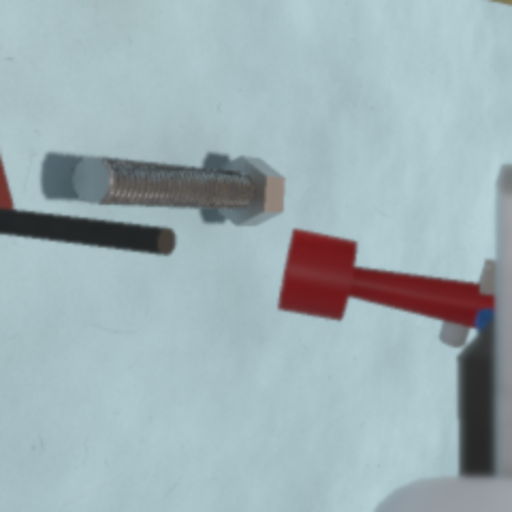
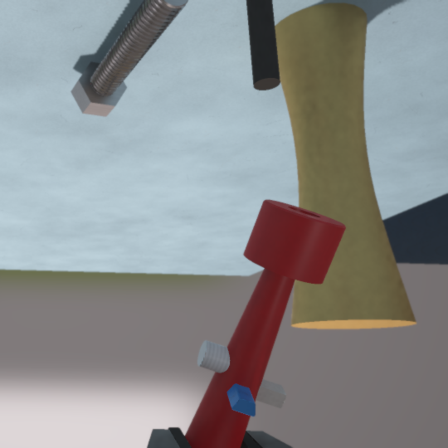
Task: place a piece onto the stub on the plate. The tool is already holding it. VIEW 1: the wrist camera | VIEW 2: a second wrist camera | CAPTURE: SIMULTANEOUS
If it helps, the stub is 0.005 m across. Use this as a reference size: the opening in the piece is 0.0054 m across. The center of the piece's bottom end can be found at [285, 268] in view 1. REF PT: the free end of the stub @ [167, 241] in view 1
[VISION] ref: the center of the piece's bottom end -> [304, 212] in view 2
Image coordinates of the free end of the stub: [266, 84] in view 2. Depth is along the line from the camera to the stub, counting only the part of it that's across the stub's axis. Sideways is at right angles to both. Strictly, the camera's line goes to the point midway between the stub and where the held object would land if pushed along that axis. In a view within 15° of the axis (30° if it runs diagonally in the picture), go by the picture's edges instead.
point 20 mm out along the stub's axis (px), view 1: [266, 254]
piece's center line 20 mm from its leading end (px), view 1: [405, 292]
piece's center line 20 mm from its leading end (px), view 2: [262, 316]
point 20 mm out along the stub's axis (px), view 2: [275, 179]
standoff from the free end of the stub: 29 mm
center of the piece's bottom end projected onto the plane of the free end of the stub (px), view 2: [288, 62]
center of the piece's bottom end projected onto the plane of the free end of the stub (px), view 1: [135, 249]
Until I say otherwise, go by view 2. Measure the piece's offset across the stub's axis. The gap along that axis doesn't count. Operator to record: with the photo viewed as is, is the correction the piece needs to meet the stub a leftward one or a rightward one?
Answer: Leftward
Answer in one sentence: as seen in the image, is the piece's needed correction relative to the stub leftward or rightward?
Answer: Its needed correction is leftward.
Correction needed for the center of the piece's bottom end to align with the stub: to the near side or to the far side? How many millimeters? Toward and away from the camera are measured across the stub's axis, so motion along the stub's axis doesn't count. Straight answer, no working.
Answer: 7 mm to the far side
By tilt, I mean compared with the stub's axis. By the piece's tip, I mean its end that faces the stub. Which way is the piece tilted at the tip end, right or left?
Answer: Right
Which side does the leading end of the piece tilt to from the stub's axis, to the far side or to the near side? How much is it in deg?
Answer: 21° to the near side
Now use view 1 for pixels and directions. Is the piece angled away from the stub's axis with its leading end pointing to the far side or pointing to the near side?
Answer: near side
